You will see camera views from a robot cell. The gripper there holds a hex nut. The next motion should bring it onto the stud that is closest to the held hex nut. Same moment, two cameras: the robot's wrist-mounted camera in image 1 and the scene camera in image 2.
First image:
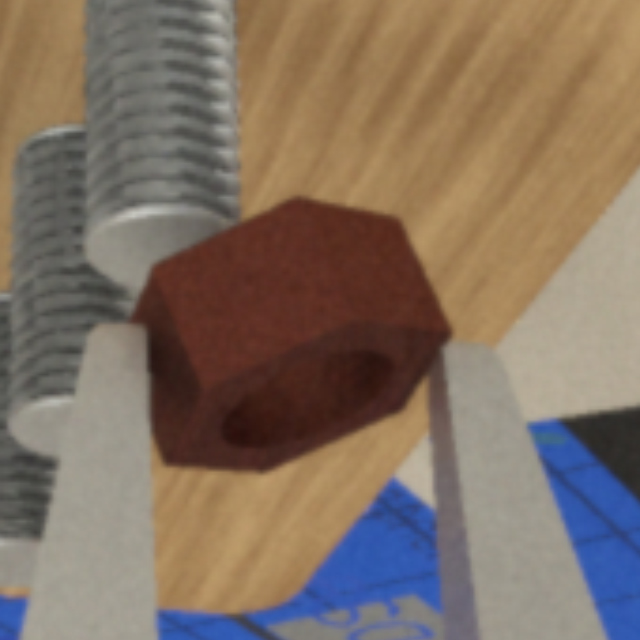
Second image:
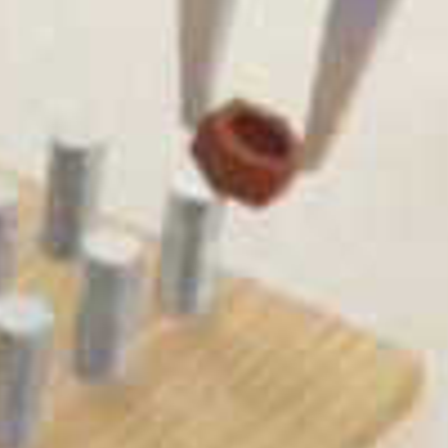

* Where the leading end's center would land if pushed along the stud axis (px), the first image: (253, 236)
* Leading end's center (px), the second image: (235, 172)
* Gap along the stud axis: 3.0 mm
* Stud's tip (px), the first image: (163, 252)
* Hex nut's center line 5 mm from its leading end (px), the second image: (249, 150)
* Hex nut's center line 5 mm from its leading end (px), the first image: (285, 350)
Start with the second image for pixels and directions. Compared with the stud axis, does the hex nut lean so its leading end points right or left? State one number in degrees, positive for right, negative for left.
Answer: -19.0
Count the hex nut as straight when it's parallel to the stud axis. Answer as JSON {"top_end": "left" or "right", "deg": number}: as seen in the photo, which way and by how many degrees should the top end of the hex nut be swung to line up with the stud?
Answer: {"top_end": "left", "deg": 19.0}
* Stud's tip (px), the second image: (197, 184)
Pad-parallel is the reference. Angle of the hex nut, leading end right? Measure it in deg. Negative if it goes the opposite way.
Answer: -19.8
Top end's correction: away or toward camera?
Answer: away
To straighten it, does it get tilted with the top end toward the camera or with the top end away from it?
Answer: Top away
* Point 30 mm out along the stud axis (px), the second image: (225, 20)
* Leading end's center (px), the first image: (254, 279)
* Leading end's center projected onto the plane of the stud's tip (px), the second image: (232, 188)
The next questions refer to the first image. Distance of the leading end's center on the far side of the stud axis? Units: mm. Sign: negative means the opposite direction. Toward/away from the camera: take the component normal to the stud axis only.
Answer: -1.6
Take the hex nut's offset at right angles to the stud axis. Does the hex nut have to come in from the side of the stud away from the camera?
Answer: No
